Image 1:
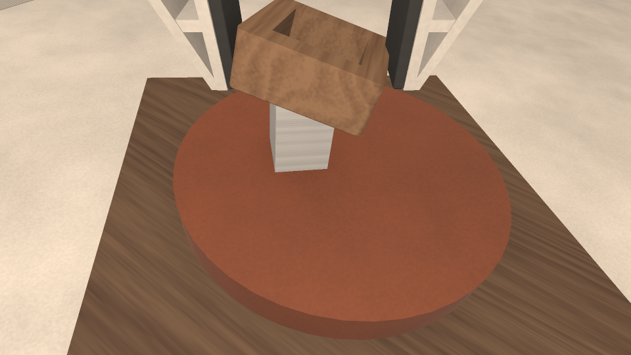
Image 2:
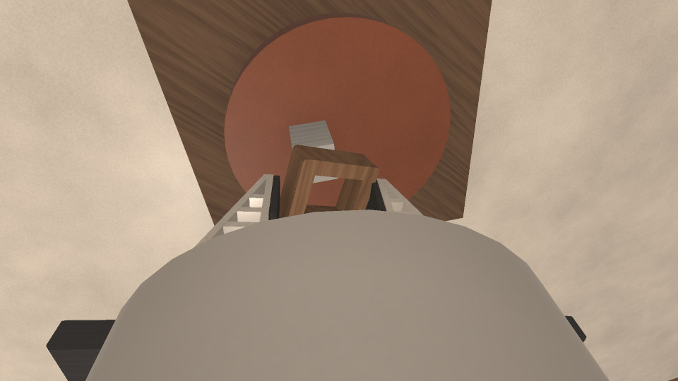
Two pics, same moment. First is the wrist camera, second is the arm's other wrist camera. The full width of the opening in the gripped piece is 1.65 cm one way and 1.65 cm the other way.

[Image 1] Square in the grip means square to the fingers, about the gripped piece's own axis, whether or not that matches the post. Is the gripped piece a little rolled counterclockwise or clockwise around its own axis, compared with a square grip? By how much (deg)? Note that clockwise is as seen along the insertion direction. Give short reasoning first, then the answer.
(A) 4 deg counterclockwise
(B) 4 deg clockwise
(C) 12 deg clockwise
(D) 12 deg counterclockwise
Across its leading end, its midline runs from [252, 62] to [366, 106]
Square in the fingers, that would run from [248, 67] to [366, 100]
So it's rolled about 12° clockwise
Answer: C

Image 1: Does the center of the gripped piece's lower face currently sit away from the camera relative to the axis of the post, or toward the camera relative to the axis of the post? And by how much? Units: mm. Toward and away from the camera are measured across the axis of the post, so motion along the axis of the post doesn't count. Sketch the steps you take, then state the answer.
Image 1: leading end at [309, 84], post at [302, 88]
Image 2: leading end at [320, 184], post at [316, 165]
Let g be the gap along the axis, d the offset away from image 1's camera, and s the offset to the right in image 1
s ≈ 1.5 mm
In image 1 it looks 1.0 mm out along the axis: 0.86 g + 0.51 d - 0.01 s = 1.0
In image 2 it looks 6.7 mm out along the axis: 0.51 g - 0.82 d + 0.26 s = 6.7
Solving: g = 4.2 mm, d = -5.1 mm
Answer: toward, 5.1 mm

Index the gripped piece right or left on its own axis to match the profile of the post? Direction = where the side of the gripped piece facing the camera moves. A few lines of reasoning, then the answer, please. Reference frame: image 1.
Across its leading end, its midline runs from [252, 62] to [366, 106]
Matched to the post, that would run from [248, 73] to [364, 94]
So it's rolled about 24° left
Answer: right

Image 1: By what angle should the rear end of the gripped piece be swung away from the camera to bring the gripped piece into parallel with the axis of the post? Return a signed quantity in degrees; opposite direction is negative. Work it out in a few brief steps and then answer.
If it were straight, the gripped piece would be seen about 60° from end-on
It's seen about 64° from end-on
Its rear end leans 64 - 60 = 4° away from the camera, so its leading end points toward the camera
Answer: -4

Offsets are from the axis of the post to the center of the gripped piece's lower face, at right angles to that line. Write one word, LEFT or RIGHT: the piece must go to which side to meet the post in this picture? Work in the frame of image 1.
LEFT

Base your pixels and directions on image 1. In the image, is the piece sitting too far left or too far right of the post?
Right

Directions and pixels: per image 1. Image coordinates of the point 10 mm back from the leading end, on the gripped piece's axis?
[324, 38]

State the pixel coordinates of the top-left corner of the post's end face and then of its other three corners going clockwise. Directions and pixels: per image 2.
[292, 150], [333, 143], [338, 178], [299, 185]

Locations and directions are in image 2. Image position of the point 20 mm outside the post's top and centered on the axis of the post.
[324, 198]

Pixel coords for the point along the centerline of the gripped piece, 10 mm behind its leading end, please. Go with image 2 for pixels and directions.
[331, 199]

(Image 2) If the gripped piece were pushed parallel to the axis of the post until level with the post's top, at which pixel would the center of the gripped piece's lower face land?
[319, 178]

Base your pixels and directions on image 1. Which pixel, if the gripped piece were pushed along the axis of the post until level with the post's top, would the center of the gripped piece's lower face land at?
[308, 101]

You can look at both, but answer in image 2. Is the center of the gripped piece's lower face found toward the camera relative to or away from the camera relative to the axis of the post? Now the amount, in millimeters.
away, 5.3 mm
